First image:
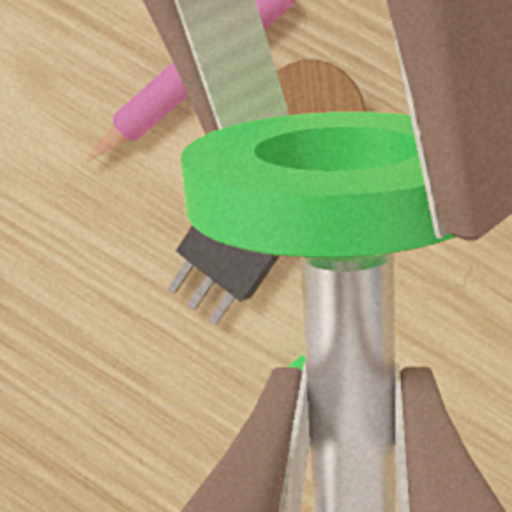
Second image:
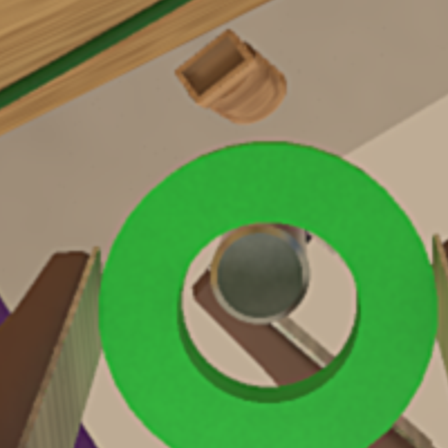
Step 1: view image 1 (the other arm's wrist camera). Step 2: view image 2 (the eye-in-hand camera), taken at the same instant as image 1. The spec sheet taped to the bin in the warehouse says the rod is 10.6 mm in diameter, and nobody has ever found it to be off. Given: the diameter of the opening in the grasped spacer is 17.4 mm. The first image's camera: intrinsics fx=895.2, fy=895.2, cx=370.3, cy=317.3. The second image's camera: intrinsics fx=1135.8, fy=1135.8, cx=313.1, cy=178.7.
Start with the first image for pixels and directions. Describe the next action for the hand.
It's lined up and straight, so push it straight on.
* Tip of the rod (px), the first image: (347, 246)
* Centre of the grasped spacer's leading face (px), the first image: (340, 202)
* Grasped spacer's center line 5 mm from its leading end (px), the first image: (339, 156)
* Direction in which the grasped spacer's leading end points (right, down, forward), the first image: [0.02, 0.90, 0.43]
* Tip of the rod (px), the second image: (259, 275)
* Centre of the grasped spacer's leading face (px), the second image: (269, 301)
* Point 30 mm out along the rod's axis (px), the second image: (251, 340)
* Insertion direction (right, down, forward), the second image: [-0.02, -0.08, 1.00]
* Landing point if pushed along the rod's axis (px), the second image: (270, 290)
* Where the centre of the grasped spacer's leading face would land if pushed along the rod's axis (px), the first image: (342, 253)
